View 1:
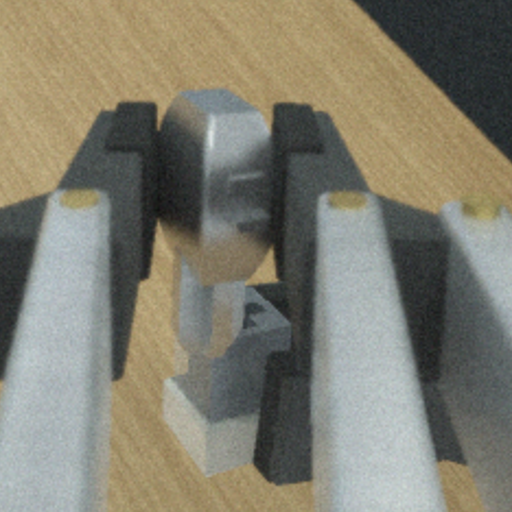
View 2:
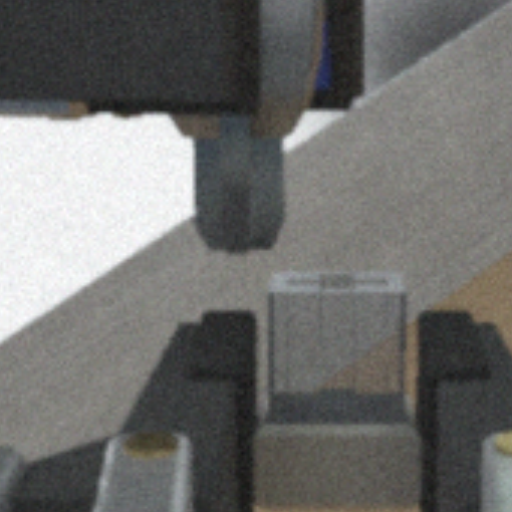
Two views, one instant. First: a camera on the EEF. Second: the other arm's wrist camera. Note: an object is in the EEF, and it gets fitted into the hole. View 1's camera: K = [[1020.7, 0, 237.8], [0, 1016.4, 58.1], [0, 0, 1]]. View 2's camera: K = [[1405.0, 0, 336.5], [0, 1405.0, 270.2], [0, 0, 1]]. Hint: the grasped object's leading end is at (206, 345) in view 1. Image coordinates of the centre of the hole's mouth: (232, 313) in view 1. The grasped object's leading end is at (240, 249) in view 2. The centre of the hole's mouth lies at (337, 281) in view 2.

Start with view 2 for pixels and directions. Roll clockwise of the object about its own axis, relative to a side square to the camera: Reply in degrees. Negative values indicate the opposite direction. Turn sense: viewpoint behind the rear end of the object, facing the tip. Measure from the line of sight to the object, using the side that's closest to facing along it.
+6

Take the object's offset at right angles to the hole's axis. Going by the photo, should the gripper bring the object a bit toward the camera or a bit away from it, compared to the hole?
A bit toward the camera, 10.6 mm.

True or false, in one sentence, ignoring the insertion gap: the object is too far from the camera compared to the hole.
True, it is too far from the camera.

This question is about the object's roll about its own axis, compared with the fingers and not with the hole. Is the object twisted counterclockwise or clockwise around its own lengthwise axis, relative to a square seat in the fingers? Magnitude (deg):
24 deg counterclockwise

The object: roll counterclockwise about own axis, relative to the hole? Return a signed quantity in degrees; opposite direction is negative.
-2

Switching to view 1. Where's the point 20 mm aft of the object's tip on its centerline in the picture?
(212, 225)

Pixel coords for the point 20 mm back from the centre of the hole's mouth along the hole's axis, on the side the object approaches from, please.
(233, 202)

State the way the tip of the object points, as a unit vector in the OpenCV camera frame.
[-0.05, 0.97, 0.24]

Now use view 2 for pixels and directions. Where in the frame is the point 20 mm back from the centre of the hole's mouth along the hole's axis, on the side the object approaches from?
(337, 102)

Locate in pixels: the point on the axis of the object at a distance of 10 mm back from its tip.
(239, 165)

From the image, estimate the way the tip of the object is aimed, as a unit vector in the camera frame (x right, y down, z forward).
[0.01, 0.98, 0.17]

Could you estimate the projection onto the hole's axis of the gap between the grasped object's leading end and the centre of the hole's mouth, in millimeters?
2.4

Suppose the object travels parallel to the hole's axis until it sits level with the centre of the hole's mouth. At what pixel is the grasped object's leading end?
(241, 269)

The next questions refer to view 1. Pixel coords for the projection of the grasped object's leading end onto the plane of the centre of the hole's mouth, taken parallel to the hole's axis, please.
(206, 359)
